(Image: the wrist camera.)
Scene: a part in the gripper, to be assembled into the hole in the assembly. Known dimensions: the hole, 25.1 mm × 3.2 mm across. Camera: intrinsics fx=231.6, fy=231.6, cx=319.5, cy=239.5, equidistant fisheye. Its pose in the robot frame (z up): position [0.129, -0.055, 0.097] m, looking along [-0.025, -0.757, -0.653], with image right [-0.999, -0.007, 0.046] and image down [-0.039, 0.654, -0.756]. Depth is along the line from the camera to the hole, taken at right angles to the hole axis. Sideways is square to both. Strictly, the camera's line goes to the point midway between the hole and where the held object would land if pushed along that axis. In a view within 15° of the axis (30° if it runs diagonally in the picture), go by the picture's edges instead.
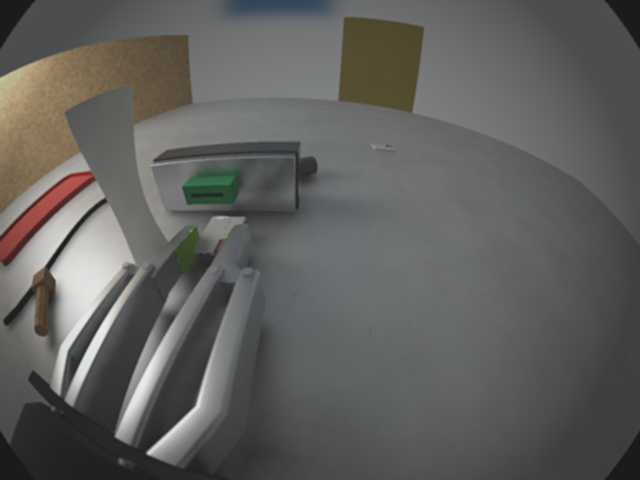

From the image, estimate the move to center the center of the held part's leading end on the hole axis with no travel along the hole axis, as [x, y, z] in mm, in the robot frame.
[17.2, 0.1, 12.3]

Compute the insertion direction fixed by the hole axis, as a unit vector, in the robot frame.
[0.01, -1.00, 0.00]

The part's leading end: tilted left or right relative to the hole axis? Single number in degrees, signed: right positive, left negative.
0.9

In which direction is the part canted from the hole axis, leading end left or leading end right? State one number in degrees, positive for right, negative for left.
0.9

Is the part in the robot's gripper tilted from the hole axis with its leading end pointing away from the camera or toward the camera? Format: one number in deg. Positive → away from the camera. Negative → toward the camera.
-4.8

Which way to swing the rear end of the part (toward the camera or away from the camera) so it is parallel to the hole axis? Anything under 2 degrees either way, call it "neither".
toward

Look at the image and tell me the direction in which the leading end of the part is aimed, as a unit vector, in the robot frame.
[-0.06, -1.00, 0.06]

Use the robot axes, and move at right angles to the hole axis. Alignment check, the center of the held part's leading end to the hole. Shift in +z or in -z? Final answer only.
+z

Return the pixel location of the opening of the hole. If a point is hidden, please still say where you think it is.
(206, 195)

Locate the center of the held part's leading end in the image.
(228, 217)

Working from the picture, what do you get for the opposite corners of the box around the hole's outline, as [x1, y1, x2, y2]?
[190, 192, 223, 197]

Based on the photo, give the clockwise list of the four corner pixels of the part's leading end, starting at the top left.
(212, 216), (245, 216), (246, 219), (213, 218)

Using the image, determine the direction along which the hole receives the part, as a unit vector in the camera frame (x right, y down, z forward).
[0.00, -0.65, 0.76]

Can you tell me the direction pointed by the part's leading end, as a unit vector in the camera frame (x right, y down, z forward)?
[0.07, -0.69, 0.72]

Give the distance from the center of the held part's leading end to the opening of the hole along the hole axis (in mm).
8.7 mm

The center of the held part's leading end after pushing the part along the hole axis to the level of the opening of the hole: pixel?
(232, 210)

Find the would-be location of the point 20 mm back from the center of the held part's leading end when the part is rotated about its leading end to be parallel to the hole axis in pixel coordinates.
(219, 237)

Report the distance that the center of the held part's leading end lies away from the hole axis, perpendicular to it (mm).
21.1 mm
